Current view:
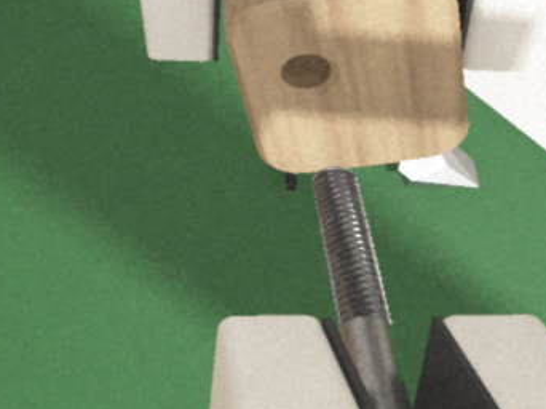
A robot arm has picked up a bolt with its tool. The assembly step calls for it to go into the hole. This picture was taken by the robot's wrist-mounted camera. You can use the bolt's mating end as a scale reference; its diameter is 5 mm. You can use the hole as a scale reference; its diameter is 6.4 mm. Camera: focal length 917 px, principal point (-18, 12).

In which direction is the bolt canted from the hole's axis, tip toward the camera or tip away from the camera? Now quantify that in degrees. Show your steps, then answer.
If it were straight, the bolt would be seen about 51° from end-on
It's seen about 52° from end-on
Its tail end leans 52 - 51 = 1° away from the camera, so its tip points toward the camera
So: toward, 1°
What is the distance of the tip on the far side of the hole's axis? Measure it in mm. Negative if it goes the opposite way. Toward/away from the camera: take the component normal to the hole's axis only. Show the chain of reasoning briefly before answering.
Tip at (333, 178), hole at (306, 76)
Gap along the axis ≈ 19.5 mm
Pushed straight in, it lands at (313, 60)
Its miss has a component of 15.4 px toward the camera
Scale that way ≈ 5.43 px/mm
Offset = 15.4 / 5.43 = 2.8 mm
So: -2.8
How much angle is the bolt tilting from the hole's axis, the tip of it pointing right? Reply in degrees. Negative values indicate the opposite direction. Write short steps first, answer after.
Tip at (333, 178)
20 mm back along its center line: (368, 340)
If it were straight, that would be at (361, 339)
The difference has a component of 7.2 px right
At about 10.87 px/mm, that's 7.2 / 10.87 = 0.7 mm
Its tail end leans asin(0.7 / 20) = 2° that way, so its tip points left
So: -2
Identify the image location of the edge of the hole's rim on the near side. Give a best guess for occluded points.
(303, 59)
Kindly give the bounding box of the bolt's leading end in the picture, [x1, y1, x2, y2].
[311, 165, 356, 191]
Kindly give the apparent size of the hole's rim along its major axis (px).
51 px
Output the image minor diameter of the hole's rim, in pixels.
34 px
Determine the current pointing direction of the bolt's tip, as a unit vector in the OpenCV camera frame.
[0.11, -0.66, 0.74]
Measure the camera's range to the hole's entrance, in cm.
12.9 cm
